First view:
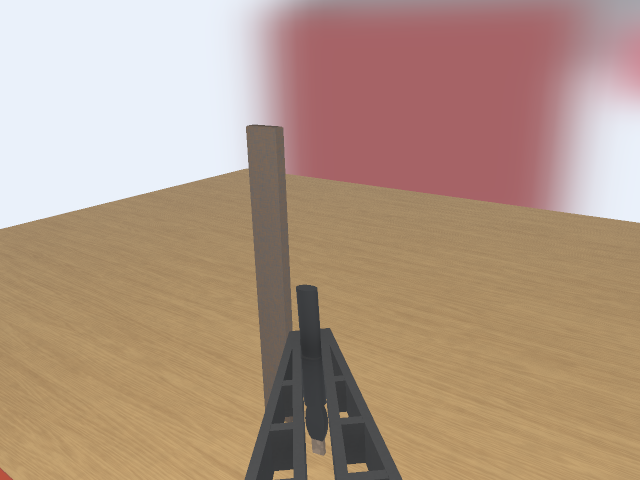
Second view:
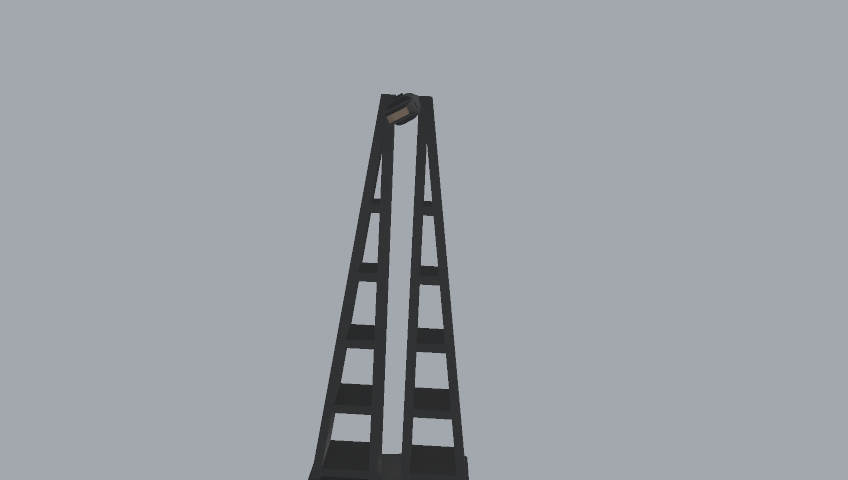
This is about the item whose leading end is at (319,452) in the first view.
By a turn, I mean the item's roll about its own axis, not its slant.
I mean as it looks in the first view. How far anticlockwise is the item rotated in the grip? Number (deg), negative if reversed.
-29
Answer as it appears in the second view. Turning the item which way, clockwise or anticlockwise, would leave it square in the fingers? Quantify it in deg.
29° clockwise
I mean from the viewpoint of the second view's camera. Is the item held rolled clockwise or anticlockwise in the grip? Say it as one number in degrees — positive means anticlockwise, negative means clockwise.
29
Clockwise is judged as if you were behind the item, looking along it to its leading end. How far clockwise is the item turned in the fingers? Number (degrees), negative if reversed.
29
